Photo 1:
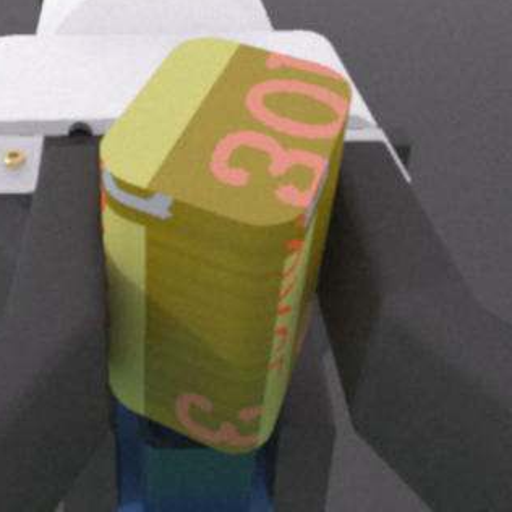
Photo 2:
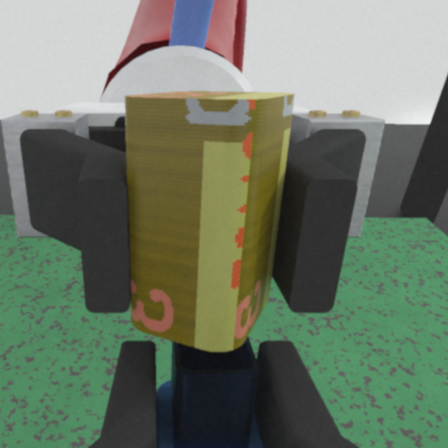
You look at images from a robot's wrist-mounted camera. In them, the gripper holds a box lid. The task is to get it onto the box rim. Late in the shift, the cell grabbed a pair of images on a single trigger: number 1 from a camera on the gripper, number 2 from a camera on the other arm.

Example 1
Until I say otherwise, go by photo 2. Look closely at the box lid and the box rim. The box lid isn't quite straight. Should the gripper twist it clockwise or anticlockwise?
anticlockwise

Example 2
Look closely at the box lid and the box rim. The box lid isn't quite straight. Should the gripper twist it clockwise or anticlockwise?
anticlockwise

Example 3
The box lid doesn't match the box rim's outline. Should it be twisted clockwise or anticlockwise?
anticlockwise

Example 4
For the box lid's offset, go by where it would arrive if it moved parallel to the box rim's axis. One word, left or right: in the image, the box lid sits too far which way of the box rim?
left

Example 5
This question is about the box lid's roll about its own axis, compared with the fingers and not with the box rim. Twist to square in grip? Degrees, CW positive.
-27°

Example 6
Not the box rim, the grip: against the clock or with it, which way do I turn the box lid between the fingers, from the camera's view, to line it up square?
against

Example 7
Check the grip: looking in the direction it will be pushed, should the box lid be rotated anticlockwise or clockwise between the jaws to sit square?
It should be rotated anticlockwise between the jaws.
